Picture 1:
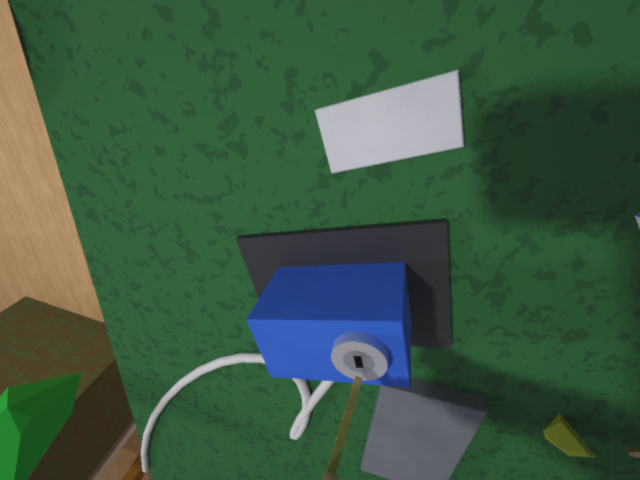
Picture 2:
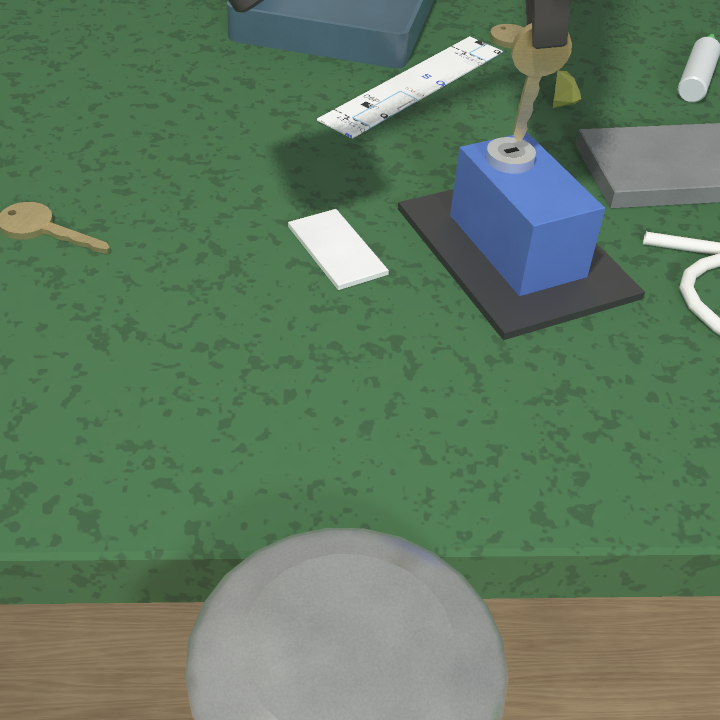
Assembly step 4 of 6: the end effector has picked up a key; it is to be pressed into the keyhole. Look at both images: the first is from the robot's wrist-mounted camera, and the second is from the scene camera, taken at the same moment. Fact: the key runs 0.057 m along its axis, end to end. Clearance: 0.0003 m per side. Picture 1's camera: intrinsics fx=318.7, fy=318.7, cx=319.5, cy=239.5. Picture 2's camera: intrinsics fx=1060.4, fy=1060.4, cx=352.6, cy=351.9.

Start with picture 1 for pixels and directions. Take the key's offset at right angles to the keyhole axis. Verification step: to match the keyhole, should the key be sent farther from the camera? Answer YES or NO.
NO
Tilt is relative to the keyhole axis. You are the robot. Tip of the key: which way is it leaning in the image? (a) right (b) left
a
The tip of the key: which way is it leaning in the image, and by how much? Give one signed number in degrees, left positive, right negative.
-6°
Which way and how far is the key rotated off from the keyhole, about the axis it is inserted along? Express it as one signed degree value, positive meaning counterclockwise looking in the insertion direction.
-21°
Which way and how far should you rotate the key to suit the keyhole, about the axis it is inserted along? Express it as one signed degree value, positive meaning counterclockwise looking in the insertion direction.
+21°
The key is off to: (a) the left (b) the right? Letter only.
b
